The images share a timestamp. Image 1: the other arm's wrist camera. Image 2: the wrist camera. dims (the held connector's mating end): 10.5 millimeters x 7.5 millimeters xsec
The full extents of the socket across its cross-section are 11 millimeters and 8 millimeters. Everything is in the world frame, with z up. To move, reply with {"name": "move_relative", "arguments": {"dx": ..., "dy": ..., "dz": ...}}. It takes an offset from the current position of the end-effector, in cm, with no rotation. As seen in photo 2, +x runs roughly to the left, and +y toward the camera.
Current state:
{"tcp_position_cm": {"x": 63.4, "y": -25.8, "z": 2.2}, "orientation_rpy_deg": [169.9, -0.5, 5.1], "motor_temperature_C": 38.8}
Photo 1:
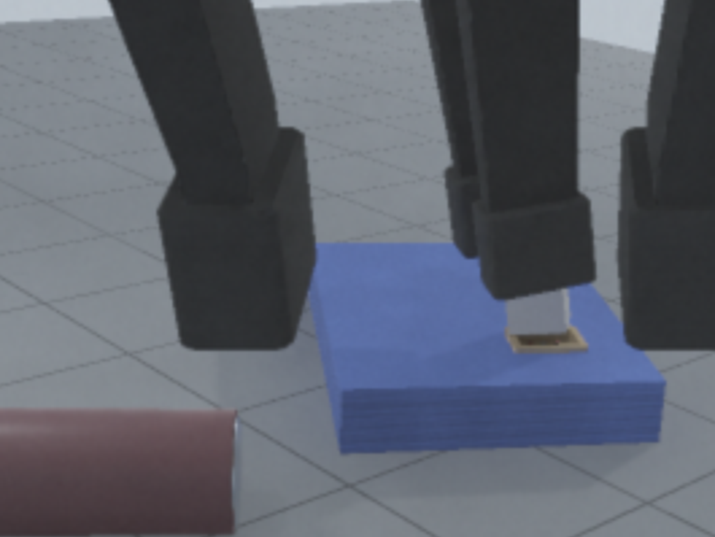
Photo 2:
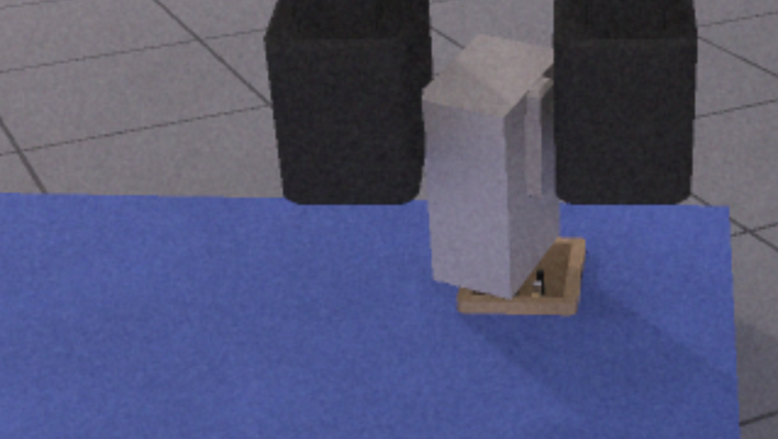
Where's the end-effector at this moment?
{"x": 63.4, "y": -25.8, "z": 2.2}
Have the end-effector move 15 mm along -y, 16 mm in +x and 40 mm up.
{"name": "move_relative", "arguments": {"dx": 1.6, "dy": -1.5, "dz": 4.0}}
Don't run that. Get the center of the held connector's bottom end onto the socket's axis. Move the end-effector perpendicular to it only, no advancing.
{"name": "move_relative", "arguments": {"dx": -0.2, "dy": -0.1, "dz": 0.0}}
